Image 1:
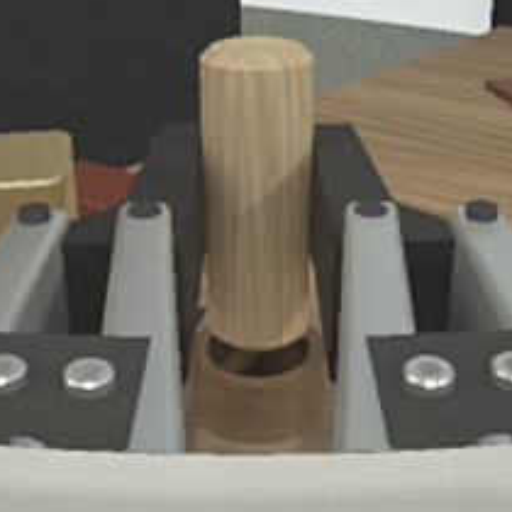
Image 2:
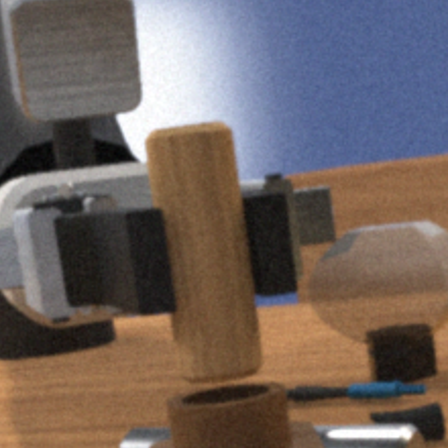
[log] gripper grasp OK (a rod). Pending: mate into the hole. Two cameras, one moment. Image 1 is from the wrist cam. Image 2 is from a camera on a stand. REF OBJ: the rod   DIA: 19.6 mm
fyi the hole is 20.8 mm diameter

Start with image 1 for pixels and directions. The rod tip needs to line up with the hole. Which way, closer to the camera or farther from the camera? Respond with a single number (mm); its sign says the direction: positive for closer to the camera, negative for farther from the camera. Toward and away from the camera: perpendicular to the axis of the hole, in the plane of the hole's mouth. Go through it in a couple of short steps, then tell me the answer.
Image 1: tip at (258, 329), hole at (257, 347)
Image 2: tip at (222, 377), hole at (225, 394)
Let g be the gap along the axis, d the offset away from image 1's camera, and s the offset to the right in image 1
s ≈ 0.1 mm
In image 1 it looks 3.6 mm out along the axis: 0.84 g + 0.54 d = 3.6
In image 2 it looks 4.0 mm out along the axis: 0.98 g - 0.17 d - 0.04 s = 4.0
Solving: g = 4.1 mm, d = 0.2 mm
So: 0.2
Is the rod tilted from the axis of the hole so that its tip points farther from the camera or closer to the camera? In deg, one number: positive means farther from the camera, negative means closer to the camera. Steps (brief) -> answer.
If it were straight, the rod would be seen about 58° from end-on
It's seen about 58° from end-on
Its upper end leans 58 - 58 = 0°
So: 0
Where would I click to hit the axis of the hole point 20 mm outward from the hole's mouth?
(257, 258)
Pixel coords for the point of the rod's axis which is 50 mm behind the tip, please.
(256, 80)
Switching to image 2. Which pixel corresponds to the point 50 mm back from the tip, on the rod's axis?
(190, 154)
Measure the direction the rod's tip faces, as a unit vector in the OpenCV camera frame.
[0.12, 0.97, 0.22]
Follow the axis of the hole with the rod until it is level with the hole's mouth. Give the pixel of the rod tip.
(225, 394)
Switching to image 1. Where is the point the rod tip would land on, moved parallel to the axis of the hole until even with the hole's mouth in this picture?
(258, 347)
